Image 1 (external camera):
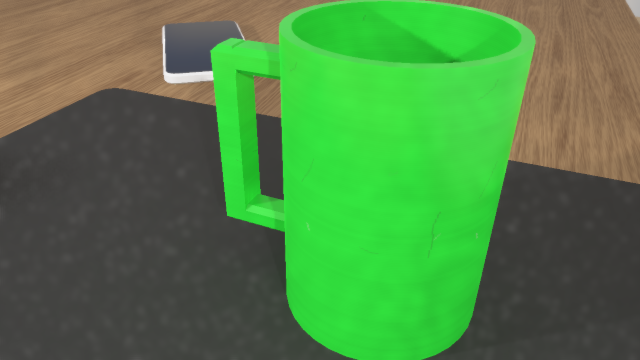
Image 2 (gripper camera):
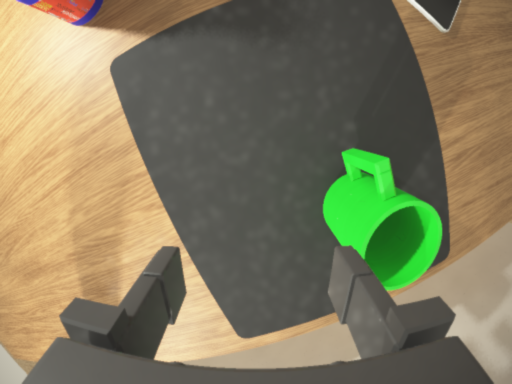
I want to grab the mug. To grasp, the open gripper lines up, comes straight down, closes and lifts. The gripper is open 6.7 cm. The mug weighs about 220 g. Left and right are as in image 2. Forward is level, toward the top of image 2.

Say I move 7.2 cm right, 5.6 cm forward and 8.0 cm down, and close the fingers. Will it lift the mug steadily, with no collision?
No
